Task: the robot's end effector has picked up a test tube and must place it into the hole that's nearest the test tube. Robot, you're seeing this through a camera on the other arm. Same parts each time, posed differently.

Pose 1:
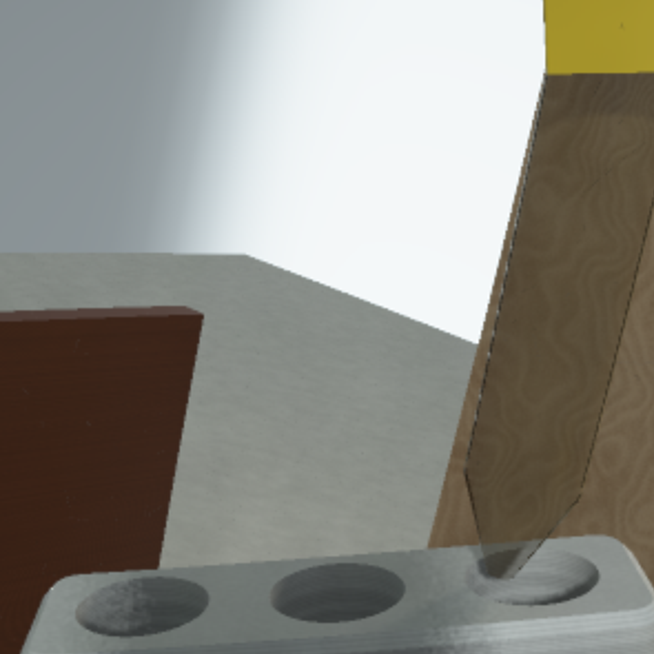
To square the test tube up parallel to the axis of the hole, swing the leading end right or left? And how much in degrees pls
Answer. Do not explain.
13 deg right

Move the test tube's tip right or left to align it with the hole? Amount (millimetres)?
4.0 mm right

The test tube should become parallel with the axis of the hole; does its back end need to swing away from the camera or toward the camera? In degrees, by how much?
7 deg away
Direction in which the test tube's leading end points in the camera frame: [-0.15, 0.88, 0.46]
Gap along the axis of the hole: 0.6 mm

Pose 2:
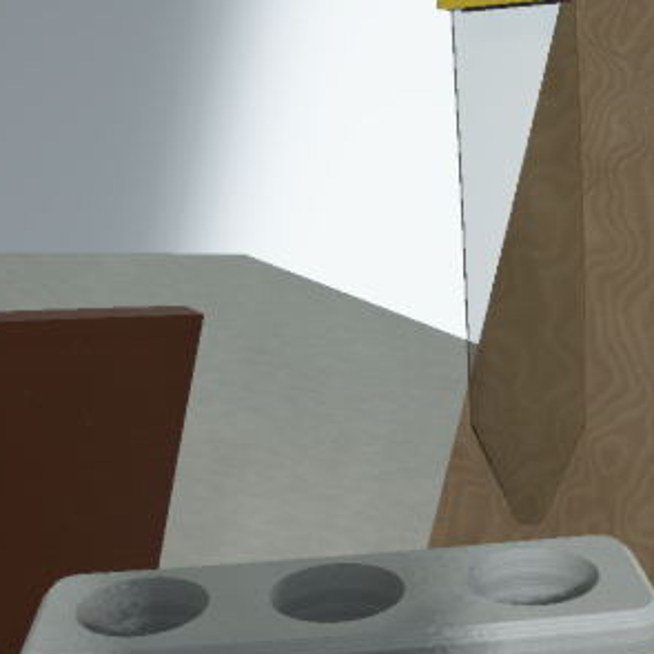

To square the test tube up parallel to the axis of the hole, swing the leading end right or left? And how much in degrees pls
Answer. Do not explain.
0 deg

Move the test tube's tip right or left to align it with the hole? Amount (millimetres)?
0.1 mm right

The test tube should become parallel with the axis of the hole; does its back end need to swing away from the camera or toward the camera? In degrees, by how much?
0 deg
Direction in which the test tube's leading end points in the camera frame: [0.06, 0.94, 0.34]
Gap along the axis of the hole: 5.6 mm

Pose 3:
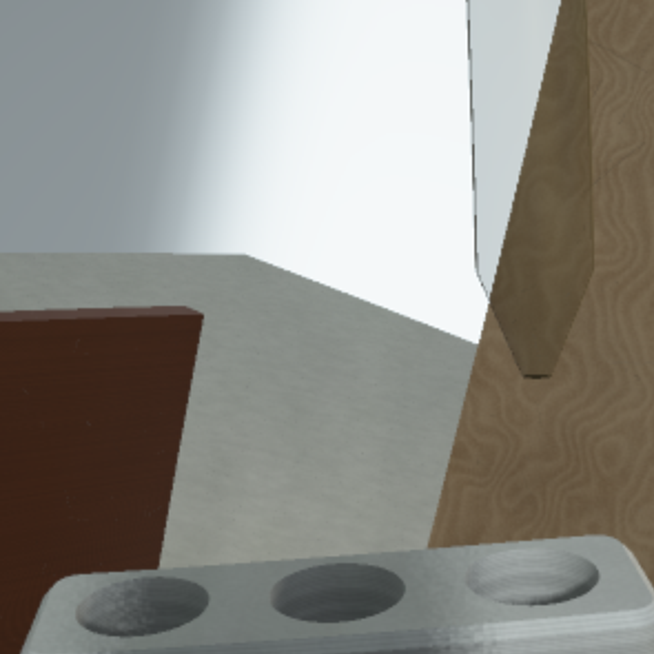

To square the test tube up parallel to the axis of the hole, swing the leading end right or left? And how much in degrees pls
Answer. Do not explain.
1 deg right

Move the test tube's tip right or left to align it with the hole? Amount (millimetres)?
1.0 mm left

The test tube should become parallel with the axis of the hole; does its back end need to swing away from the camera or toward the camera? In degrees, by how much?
8 deg toward
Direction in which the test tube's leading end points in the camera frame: [0.04, 0.98, 0.21]
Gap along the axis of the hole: 24.5 mm

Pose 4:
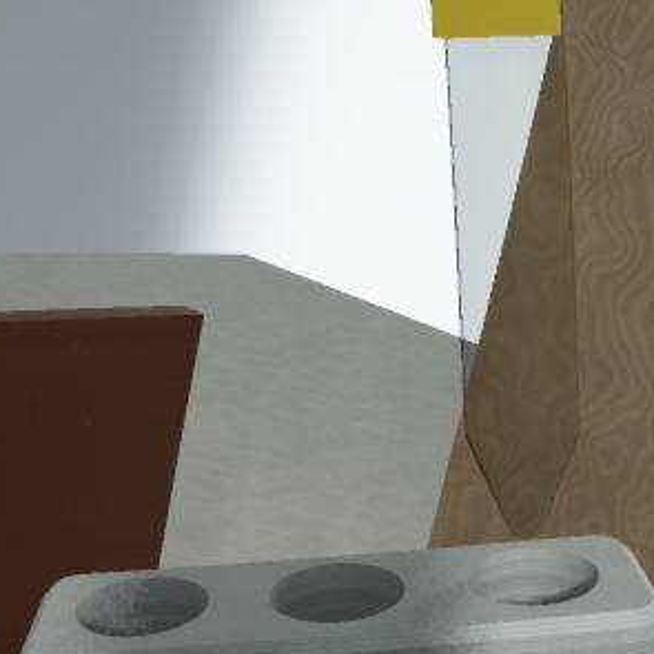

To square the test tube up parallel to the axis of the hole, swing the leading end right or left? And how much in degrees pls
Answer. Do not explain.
1 deg left

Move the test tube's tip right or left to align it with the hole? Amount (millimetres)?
0.7 mm right

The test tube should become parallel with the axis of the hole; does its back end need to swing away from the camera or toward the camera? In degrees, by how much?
6 deg toward
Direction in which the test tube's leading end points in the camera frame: [0.06, 0.97, 0.24]
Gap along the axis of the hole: 3.4 mm

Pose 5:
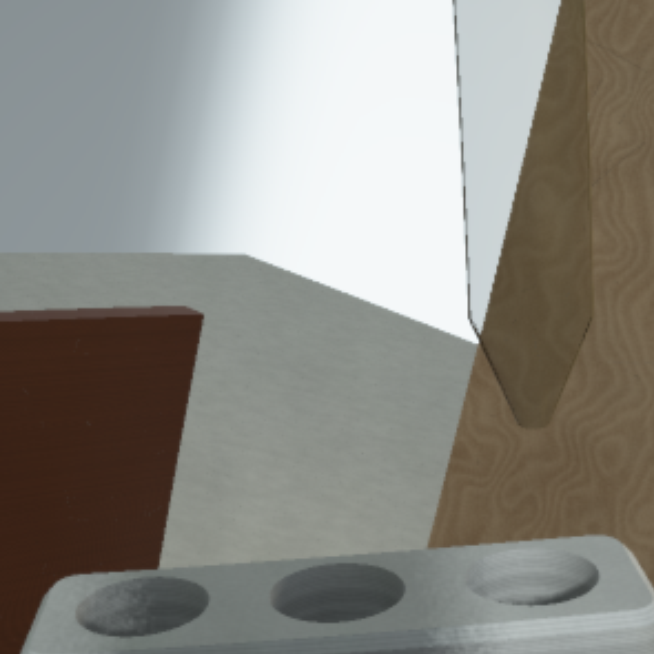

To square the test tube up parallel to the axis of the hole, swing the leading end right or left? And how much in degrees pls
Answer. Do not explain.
0 deg

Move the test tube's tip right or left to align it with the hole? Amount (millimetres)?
0.5 mm left

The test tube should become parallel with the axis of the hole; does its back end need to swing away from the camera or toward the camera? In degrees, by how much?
0 deg
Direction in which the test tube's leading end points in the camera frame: [0.06, 0.94, 0.34]
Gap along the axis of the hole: 20.7 mm
